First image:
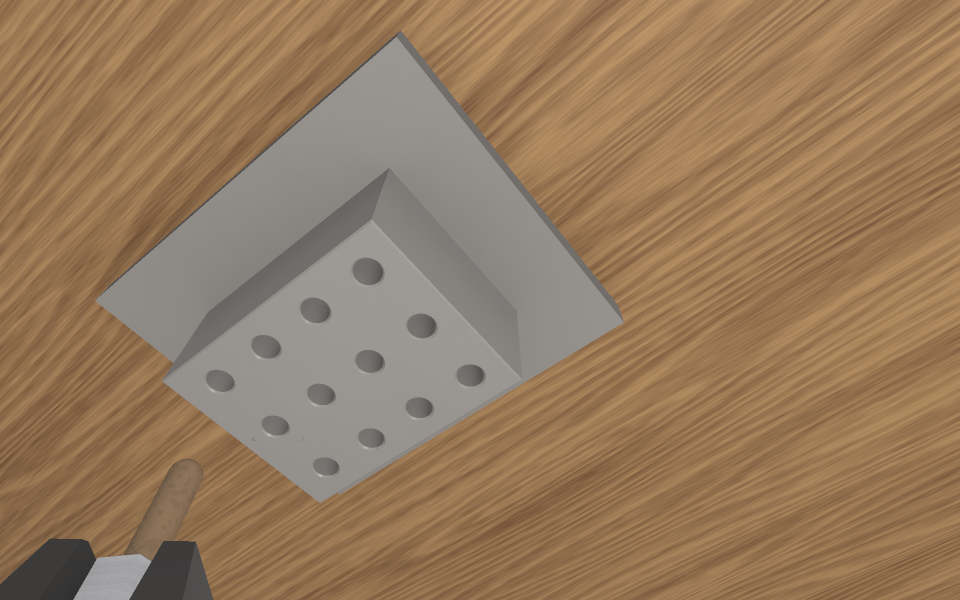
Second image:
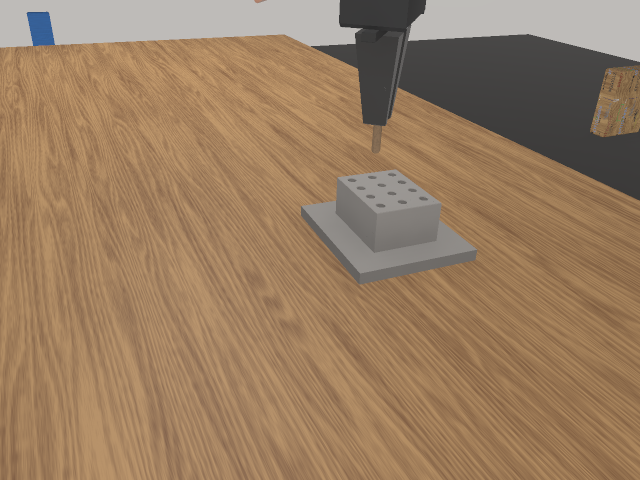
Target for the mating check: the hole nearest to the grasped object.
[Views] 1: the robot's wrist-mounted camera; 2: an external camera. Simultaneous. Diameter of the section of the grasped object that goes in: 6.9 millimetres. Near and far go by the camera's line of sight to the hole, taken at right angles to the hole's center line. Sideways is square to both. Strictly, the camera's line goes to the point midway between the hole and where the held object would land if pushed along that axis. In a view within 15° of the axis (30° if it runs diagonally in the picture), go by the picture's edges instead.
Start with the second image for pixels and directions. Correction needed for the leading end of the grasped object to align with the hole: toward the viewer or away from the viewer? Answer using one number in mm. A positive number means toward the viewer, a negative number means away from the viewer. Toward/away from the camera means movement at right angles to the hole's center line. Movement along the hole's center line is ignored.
-5.1
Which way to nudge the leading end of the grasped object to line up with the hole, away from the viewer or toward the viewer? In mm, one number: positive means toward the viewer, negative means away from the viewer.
-5.1
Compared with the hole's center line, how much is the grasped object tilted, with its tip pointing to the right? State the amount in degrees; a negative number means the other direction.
-0.2
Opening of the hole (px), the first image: x=265, y=348
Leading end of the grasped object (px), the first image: x=191, y=463
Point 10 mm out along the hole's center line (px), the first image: x=254, y=371
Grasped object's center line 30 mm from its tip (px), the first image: x=128, y=590
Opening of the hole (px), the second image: x=370, y=196
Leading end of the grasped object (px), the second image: x=375, y=153
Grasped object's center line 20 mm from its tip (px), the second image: x=377, y=128
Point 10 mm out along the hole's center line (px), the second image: x=371, y=185
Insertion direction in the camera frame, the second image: [-0.04, 0.87, 0.49]
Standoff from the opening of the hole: 39.7 mm
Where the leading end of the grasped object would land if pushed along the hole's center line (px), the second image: x=371, y=199
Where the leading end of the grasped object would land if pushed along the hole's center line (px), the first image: x=248, y=354
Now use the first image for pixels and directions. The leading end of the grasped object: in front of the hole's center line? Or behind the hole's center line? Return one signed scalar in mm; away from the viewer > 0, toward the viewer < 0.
4.1
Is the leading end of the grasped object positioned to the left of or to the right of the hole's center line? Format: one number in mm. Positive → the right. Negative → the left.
-3.2
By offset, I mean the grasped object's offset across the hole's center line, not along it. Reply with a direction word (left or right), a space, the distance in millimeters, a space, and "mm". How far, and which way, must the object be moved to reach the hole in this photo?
right 3.2 mm
